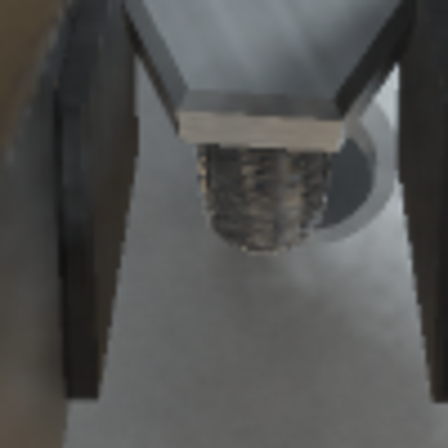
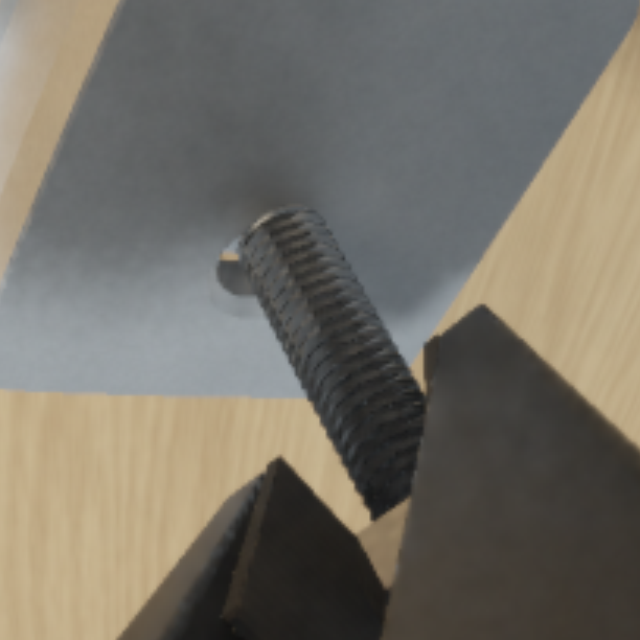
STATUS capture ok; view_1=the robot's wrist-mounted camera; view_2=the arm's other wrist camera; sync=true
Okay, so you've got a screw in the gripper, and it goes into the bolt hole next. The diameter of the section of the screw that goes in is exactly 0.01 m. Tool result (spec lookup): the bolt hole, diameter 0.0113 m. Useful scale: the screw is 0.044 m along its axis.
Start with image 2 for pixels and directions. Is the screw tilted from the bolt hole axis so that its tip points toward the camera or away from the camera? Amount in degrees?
0.0 degrees

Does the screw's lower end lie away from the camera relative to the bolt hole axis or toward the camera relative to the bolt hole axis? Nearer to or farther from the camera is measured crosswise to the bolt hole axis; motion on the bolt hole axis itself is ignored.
toward

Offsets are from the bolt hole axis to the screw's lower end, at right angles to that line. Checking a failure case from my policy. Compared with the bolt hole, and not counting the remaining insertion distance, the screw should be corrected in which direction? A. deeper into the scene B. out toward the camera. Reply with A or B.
A

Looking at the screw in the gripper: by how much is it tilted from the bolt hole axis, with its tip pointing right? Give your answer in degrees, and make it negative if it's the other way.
0.0
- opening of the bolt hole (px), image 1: (306, 157)
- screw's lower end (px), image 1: (262, 195)
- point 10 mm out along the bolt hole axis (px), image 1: (310, 118)
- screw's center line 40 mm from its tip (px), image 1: (267, 7)
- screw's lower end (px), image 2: (280, 238)
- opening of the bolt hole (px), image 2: (272, 270)
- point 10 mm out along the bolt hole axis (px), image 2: (307, 338)
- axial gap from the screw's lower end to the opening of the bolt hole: 0.1 mm
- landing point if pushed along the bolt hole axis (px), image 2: (279, 237)
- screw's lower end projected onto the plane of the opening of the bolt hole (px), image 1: (262, 196)

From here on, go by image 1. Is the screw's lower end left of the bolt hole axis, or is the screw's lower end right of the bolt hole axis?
left

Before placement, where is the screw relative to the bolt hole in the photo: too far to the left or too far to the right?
It's too far to the left.
